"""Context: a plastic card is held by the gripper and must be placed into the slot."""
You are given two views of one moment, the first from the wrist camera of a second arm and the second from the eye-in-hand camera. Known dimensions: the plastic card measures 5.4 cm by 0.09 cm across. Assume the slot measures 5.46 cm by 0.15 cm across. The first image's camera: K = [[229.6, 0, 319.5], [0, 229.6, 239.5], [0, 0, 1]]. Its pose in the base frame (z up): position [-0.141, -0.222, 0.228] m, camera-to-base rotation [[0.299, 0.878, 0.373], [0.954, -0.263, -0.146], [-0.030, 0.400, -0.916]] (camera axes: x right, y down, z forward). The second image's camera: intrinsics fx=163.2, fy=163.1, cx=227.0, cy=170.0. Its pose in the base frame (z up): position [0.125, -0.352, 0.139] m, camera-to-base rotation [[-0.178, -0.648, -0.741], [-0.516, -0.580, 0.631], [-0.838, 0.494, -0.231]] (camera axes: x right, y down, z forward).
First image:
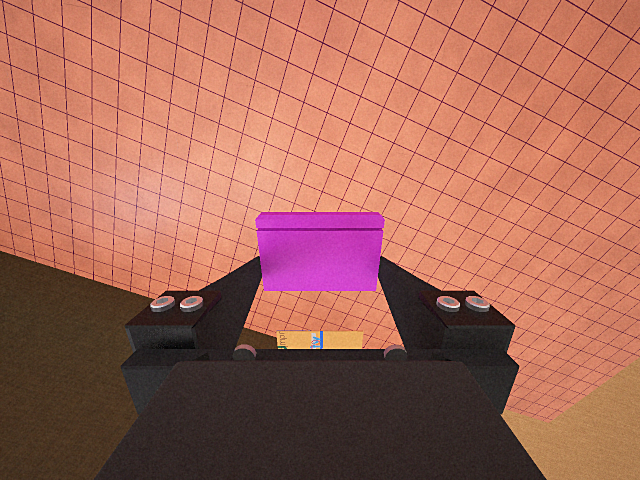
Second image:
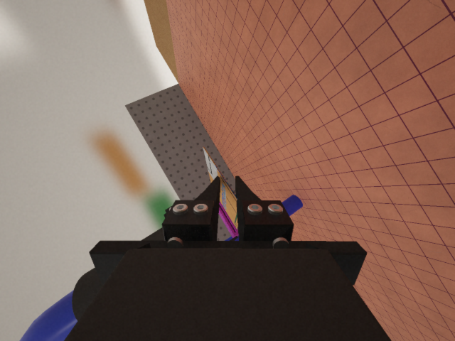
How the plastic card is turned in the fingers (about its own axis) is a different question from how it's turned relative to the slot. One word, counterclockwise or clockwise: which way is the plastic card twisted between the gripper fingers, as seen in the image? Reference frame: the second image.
counterclockwise

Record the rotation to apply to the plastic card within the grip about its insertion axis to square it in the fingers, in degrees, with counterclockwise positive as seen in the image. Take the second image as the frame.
-31°

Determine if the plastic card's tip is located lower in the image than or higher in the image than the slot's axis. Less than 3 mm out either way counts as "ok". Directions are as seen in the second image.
ok

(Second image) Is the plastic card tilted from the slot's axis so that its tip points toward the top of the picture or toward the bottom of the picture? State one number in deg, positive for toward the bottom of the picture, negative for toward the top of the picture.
0

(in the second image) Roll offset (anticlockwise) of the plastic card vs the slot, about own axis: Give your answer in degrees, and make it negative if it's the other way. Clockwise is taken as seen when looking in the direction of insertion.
0
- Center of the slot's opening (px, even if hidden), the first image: x=319, y=287
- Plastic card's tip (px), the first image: x=319, y=330
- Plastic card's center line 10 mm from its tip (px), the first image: x=319, y=342
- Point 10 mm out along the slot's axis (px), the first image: x=319, y=301
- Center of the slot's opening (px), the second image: x=224, y=213
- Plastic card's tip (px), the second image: x=224, y=207
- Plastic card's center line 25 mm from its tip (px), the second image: x=223, y=201
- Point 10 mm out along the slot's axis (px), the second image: x=224, y=211
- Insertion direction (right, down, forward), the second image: [0.00, 0.45, 0.89]
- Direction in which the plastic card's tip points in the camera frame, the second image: [0.00, 0.45, 0.89]
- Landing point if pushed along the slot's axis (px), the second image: x=224, y=213
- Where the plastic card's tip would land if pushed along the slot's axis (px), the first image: x=319, y=287

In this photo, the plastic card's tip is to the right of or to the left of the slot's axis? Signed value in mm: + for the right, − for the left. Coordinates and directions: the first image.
0
